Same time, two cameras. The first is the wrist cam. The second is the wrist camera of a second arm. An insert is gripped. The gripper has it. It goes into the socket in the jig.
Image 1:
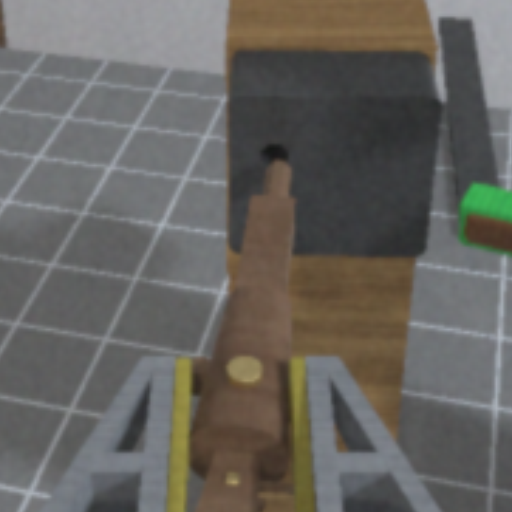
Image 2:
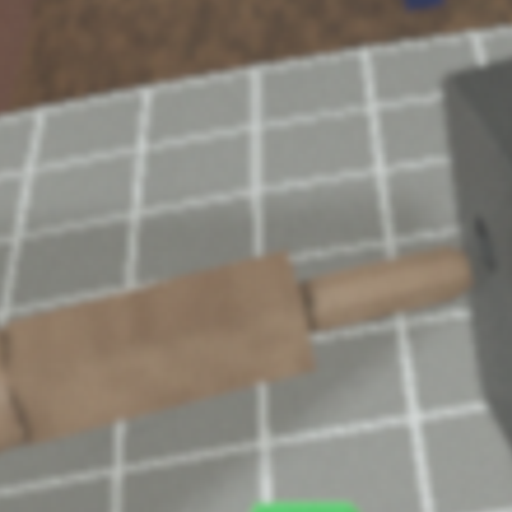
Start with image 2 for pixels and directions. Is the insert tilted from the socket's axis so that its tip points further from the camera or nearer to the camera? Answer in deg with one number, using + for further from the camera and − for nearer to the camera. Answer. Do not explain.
-4
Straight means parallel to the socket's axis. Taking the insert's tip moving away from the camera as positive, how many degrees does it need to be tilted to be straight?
4°
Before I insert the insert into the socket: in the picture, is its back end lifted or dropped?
Lifted
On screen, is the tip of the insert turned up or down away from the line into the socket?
down
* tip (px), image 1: [279, 167]
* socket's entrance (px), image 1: [274, 155]
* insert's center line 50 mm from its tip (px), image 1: [252, 351]
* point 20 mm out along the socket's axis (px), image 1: [274, 218]
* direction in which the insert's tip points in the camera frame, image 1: [0.11, -0.51, 0.85]
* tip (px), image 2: [467, 269]
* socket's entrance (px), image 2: [485, 244]
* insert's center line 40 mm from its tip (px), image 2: [16, 384]
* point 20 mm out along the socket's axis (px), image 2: [262, 311]
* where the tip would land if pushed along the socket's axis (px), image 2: [490, 262]
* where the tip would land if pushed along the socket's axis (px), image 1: [279, 161]
